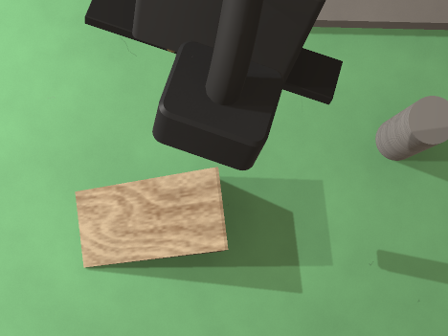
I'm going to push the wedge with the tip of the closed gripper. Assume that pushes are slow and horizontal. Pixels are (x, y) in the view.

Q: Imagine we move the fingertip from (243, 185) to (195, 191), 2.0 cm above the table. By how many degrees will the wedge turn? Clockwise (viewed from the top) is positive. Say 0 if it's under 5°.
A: -10
